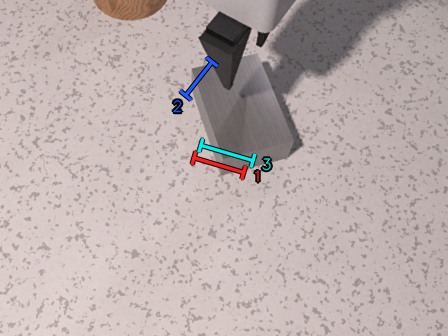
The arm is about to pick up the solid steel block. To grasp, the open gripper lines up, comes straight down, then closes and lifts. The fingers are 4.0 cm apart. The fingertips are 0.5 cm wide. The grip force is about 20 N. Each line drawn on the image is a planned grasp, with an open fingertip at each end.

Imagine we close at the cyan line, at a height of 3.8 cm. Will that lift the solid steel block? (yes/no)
no
